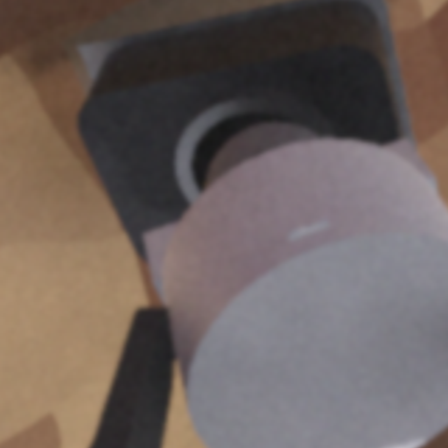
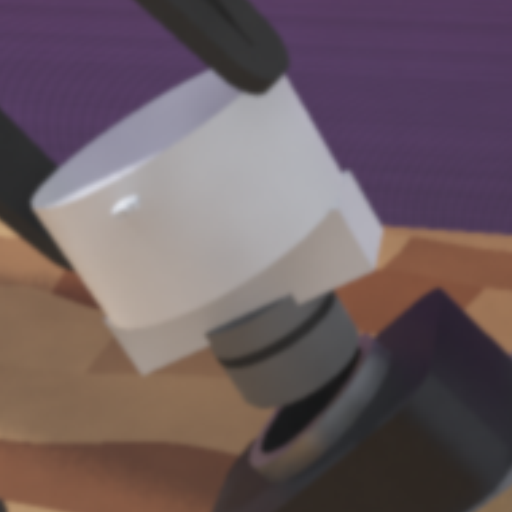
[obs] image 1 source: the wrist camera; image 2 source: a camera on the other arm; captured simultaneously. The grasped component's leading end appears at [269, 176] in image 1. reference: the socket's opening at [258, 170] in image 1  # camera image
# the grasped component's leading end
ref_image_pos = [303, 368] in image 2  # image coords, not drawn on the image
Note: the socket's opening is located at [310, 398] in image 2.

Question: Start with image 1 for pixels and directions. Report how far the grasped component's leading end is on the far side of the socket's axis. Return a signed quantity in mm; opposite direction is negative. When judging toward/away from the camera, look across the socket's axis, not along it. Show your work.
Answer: Image 1: tip at [269, 176], socket at [258, 170]
Image 2: tip at [303, 368], socket at [310, 398]
Let g be the gap along the axis, d the offset away from image 1's camera, and s the offset to the right in image 1
s ≈ 2.7 mm
In image 1 it looks 1.0 mm out along the axis: 0.57 g + 0.82 d - 0.01 s = 1.0
In image 2 it looks 5.8 mm out along the axis: 0.97 g - 0.16 d - 0.18 s = 5.8
Solving: g = 6.0 mm, d = -2.9 mm
=> -2.9
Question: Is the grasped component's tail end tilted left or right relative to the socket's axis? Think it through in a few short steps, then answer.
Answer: Tip at [269, 176]
50 mm back along its center line: [332, 319]
If it were straight, that would be at [252, 331]
The difference has a component of 78.4 px right
At about 5.43 px/mm, that's 78.4 / 5.43 = 14.4 mm
Its tail end leans asin(14.4 / 50) = 17° that way, so its tip points left
=> Right
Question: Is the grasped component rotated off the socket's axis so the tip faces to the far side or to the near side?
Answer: Far side
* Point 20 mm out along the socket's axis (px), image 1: [251, 222]
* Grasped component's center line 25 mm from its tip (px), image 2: [245, 277]
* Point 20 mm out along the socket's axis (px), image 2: [245, 338]
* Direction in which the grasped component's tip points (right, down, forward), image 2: [0.50, 0.79, 0.36]
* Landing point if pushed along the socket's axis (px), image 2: [322, 385]
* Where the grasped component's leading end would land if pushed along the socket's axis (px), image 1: [271, 161]
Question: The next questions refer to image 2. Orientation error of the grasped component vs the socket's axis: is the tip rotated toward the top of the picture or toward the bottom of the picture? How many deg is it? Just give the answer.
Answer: 13 degrees down
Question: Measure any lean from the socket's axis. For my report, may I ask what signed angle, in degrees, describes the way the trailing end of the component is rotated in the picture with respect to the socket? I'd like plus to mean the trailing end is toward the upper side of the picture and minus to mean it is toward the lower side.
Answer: +13°
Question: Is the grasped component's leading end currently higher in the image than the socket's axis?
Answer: Yes
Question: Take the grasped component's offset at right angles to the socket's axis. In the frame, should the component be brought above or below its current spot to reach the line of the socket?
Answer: Below
